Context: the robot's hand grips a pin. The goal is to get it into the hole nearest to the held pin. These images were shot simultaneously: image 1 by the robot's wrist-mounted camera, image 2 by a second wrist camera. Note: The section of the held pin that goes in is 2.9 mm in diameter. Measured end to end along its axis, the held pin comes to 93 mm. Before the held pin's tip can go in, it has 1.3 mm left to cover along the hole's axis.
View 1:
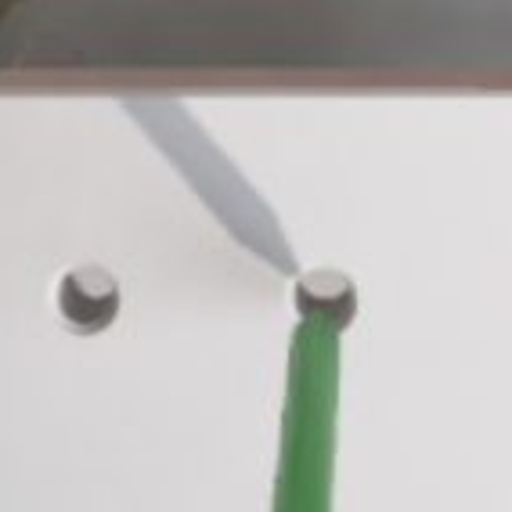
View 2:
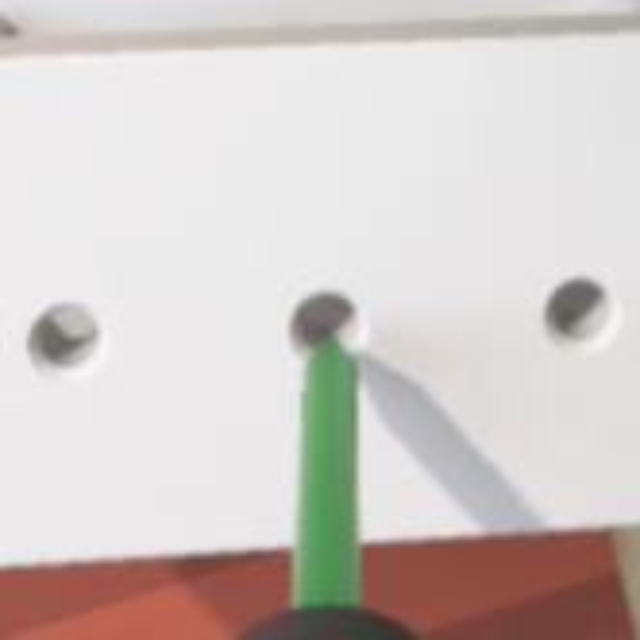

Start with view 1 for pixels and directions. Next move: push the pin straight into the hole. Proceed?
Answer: Yes. It's lined up and straight, so guide it straight in.
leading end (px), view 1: (318, 310)
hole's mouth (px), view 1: (320, 300)
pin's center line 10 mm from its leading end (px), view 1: (312, 386)
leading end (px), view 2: (331, 338)
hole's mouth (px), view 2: (329, 328)
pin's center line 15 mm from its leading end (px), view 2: (328, 472)
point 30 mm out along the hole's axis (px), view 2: (345, 634)
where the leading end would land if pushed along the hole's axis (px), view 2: (330, 327)
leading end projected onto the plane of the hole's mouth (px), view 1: (319, 301)
